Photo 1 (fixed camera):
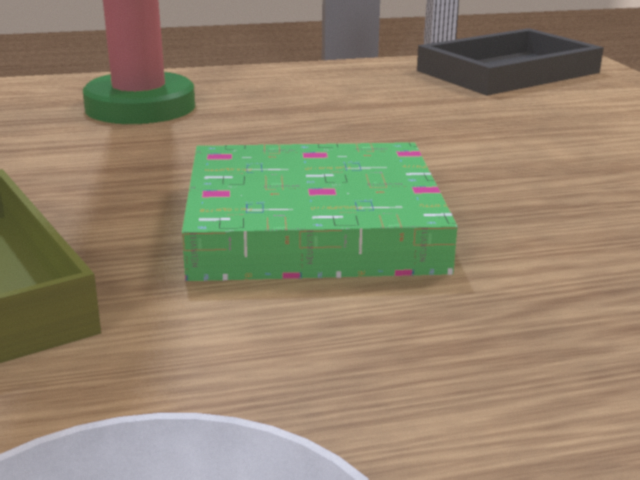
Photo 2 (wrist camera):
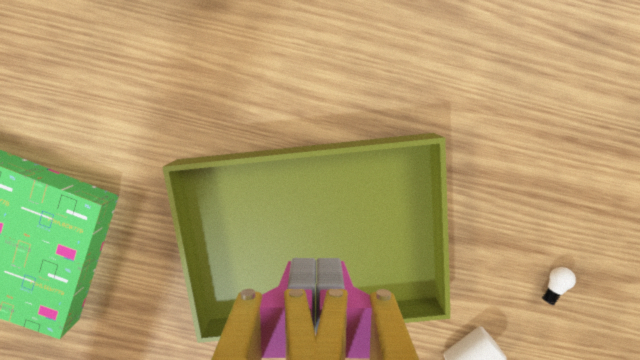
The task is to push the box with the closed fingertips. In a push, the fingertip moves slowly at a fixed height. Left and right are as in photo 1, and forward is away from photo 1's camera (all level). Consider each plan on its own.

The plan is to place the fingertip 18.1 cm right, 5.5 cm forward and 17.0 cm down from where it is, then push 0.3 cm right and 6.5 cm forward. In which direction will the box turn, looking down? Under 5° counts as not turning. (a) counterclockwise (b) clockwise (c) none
b

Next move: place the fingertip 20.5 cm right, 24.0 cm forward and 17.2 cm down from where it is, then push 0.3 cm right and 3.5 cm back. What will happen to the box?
It slides along with almost no turn.

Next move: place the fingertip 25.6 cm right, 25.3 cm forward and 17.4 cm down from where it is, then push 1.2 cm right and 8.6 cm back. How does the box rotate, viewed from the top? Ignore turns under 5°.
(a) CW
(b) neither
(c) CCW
a

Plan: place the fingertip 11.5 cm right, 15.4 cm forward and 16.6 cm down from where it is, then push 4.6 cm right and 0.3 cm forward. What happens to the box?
It slides along with almost no turn.

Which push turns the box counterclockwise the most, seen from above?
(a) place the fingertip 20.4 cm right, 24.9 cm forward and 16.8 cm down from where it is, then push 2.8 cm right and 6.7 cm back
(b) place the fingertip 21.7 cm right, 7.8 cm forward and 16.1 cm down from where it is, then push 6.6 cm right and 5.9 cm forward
(b)

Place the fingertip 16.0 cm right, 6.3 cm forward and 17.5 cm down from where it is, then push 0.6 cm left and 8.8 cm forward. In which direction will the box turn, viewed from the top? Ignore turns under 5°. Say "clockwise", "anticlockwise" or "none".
clockwise

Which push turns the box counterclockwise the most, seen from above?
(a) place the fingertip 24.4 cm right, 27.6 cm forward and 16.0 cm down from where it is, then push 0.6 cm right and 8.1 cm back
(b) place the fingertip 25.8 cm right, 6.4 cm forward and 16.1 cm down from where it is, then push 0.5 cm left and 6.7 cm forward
(b)

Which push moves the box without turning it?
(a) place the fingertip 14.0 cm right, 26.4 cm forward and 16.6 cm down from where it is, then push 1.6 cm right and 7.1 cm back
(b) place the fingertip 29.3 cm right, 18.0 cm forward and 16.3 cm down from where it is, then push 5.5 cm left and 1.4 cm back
(b)
